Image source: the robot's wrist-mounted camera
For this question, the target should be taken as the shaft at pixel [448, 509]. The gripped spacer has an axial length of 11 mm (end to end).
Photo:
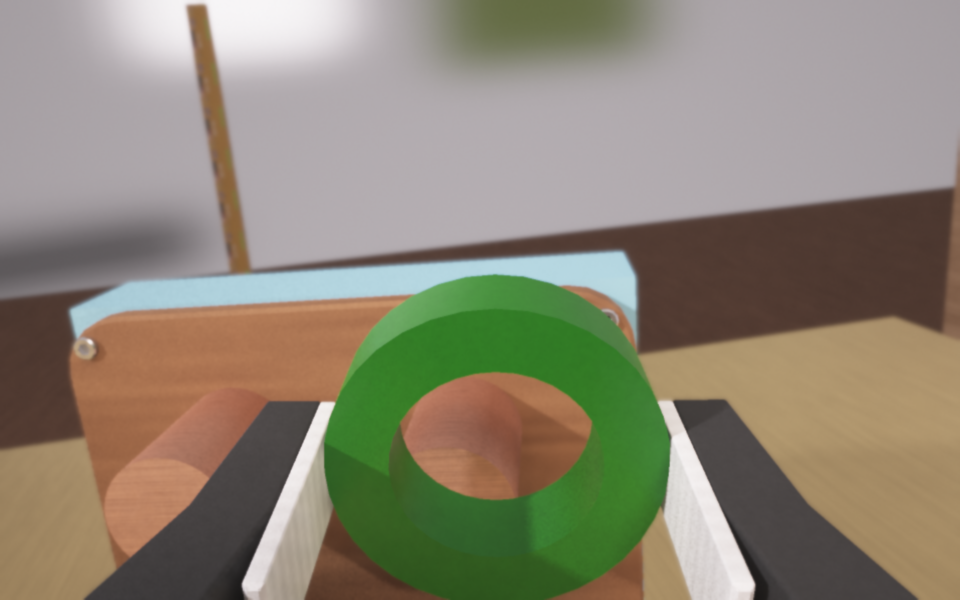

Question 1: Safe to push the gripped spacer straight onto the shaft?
No. Tilt the gripped spacer's back end 4.6° to the left and 4.9° nearer to the camera, pivoting on its leading end. Move the gripped spacer 0.4 cm to the left and 2.3 cm further from the camera. Then guide it straight on.

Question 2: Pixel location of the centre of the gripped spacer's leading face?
(495, 419)

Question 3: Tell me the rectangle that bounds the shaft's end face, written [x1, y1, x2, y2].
[381, 447, 516, 568]

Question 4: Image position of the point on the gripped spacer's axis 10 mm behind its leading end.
(496, 463)

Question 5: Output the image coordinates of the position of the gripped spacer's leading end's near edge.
(526, 276)

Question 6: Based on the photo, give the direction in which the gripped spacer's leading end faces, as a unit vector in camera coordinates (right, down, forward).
[0.02, -0.36, 0.93]

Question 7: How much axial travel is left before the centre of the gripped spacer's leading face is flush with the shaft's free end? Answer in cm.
1.5 cm

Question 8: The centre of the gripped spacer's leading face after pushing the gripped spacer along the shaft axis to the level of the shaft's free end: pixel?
(501, 377)
